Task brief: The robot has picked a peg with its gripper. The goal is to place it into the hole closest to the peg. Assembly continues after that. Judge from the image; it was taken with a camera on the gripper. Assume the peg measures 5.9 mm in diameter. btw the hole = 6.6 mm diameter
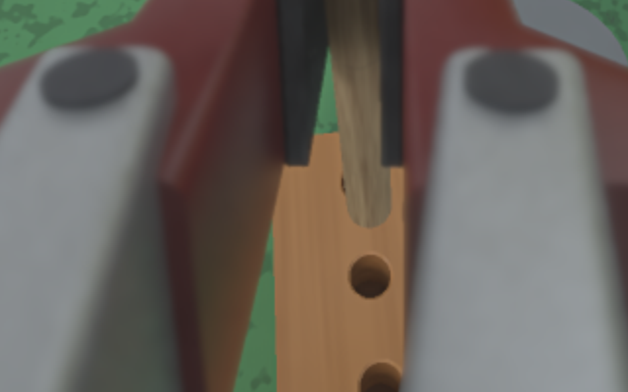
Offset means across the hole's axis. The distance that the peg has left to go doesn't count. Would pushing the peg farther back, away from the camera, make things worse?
No

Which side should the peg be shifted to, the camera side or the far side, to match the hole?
The far side, 2 mm.

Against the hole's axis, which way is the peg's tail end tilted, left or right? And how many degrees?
left, 2.1°

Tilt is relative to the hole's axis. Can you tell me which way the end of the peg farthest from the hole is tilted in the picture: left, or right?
Left

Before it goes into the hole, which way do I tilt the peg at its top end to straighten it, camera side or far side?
Camera side

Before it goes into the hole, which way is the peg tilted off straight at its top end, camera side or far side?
Far side

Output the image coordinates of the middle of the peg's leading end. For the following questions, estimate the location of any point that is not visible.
(369, 207)

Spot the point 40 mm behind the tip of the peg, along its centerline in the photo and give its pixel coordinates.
(356, 26)

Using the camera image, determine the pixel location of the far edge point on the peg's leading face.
(369, 190)

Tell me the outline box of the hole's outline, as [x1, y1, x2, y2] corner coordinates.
[349, 253, 390, 297]

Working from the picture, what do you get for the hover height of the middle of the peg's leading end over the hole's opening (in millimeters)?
31 mm

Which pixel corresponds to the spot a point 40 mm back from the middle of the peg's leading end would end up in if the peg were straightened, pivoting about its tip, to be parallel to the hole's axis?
(371, 38)

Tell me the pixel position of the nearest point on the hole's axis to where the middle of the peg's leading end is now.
(371, 192)

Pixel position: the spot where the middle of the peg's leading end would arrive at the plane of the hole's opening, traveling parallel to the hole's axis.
(368, 288)
